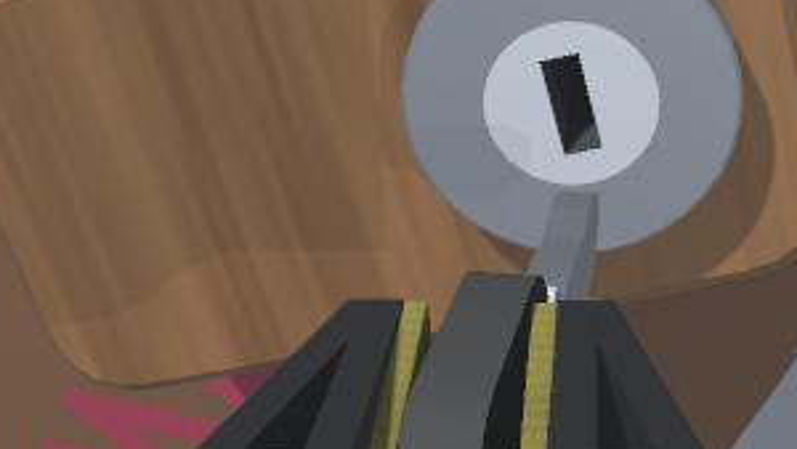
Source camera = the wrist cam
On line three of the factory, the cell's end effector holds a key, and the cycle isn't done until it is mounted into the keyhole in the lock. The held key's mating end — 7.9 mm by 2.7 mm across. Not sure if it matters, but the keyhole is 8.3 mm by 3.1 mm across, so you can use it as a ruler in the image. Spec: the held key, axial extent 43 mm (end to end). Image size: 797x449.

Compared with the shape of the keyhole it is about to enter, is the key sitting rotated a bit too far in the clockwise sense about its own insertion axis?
Yes
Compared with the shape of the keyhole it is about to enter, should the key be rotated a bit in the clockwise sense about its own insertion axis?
No
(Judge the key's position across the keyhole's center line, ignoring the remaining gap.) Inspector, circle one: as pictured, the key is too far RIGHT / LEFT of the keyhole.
Right
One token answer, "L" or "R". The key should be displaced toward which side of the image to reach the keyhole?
L
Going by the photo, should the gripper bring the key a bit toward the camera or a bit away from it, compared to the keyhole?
A bit toward the camera, 4.1 mm.
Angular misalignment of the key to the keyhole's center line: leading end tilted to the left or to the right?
Right
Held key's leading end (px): [580, 206]
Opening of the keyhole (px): [571, 105]
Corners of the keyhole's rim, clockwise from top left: [539, 61], [578, 52], [602, 147], [564, 155]
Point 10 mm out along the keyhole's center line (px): [567, 158]
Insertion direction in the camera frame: [0.00, -0.42, 0.91]
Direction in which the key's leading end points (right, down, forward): [0.13, -0.41, 0.90]
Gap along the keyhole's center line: 9.5 mm
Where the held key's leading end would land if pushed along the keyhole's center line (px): [582, 153]
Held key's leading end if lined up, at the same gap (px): [567, 154]
